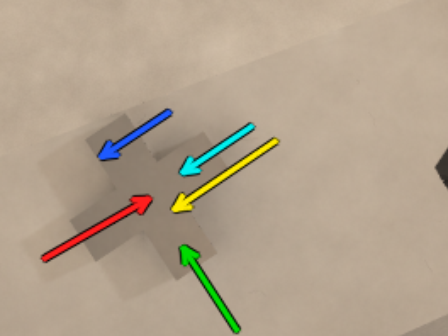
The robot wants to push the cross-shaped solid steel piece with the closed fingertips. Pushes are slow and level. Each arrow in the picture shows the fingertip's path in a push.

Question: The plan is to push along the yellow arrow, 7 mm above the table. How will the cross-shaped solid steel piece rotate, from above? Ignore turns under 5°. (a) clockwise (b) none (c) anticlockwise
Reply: a
